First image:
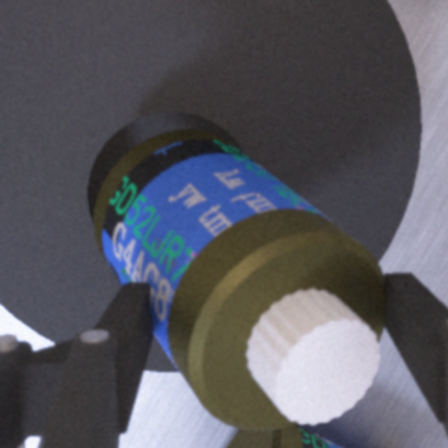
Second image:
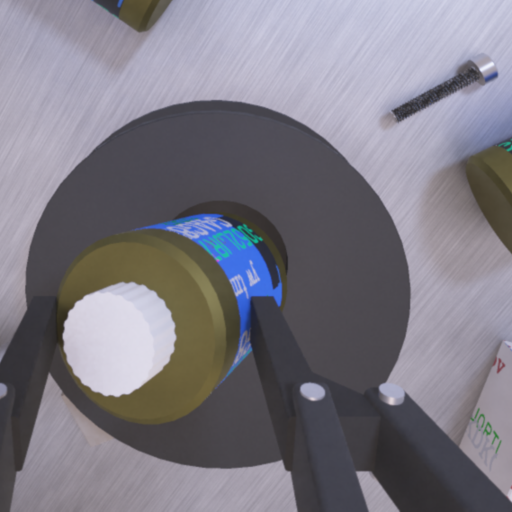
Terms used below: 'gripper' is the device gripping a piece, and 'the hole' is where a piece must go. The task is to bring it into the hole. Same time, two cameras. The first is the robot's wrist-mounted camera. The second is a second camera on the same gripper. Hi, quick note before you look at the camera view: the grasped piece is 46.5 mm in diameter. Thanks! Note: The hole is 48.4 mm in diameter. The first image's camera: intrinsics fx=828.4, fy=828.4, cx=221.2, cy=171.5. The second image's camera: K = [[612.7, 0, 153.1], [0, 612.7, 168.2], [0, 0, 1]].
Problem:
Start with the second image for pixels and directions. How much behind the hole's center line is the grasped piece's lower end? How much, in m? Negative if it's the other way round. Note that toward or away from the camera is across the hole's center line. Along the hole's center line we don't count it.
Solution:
-0.0003
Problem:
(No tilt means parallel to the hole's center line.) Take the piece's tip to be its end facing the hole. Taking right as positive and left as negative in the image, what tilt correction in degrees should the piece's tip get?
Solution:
-18°
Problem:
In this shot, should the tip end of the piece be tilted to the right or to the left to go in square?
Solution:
It should be tilted to the left.
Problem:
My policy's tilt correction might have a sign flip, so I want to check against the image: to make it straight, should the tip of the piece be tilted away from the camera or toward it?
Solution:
The tip should be tilted toward the camera.
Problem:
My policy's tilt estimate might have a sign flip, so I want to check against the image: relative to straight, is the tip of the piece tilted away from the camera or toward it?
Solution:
The tip is tilted away from the camera.
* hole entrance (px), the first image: (172, 194)
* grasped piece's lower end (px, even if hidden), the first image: (174, 208)
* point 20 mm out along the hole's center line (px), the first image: (175, 211)
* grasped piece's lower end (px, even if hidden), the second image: (220, 279)
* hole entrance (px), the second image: (220, 264)
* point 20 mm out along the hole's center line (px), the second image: (220, 286)
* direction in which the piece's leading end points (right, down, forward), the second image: [0.41, -0.01, 0.91]
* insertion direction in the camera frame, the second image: [0.11, -0.22, 0.97]
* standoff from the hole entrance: 0.0147 m
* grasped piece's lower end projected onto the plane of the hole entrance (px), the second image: (220, 263)
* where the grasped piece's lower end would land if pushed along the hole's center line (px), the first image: (172, 195)
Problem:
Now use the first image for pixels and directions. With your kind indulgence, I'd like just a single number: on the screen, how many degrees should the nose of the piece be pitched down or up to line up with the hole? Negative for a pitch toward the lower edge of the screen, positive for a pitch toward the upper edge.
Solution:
-10°
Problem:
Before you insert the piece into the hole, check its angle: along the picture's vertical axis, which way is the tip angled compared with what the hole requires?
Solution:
Up
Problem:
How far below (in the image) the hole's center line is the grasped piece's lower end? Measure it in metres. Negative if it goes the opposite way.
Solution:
0.0003
